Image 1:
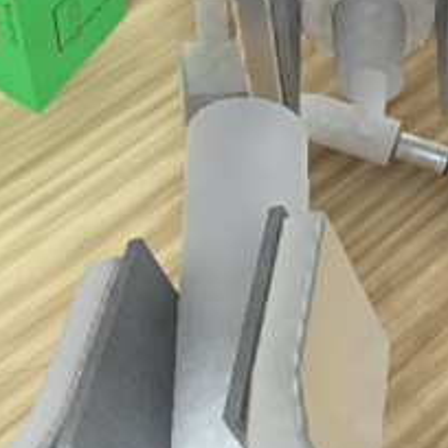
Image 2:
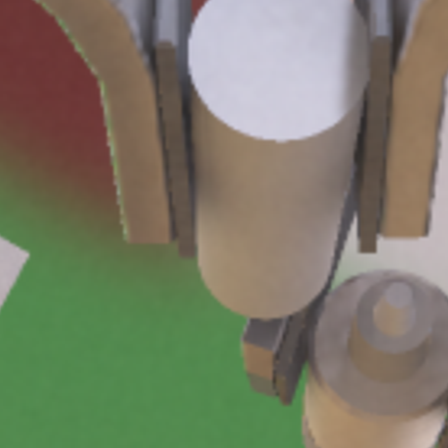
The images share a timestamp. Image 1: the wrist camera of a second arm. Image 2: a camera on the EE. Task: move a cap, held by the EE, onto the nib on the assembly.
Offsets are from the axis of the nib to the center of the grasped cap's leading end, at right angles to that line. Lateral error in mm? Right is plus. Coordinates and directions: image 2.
-11.1 mm
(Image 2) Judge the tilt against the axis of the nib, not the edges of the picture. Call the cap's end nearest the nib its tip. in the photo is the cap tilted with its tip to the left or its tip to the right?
left
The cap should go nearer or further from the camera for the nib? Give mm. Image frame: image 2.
Nearer, 2.3 mm.
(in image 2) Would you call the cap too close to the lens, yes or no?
No
